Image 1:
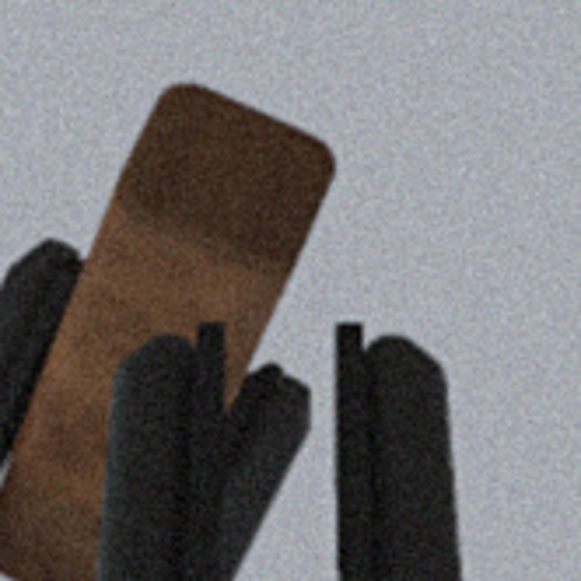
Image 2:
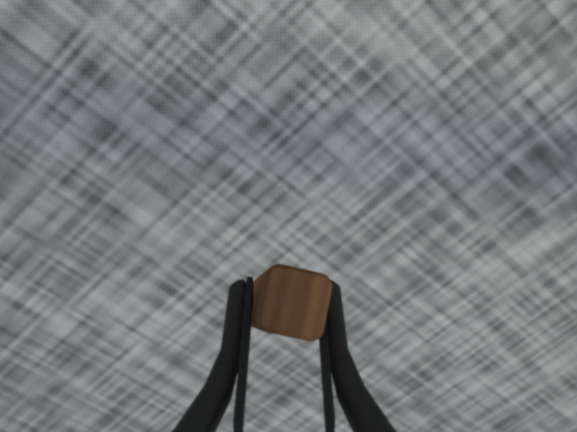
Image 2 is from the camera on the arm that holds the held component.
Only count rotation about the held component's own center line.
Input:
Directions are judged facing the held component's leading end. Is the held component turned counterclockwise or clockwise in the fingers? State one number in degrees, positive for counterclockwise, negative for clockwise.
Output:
12
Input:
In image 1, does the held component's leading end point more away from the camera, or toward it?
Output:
toward
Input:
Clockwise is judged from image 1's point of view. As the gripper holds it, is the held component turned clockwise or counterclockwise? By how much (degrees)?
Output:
counterclockwise, 12°
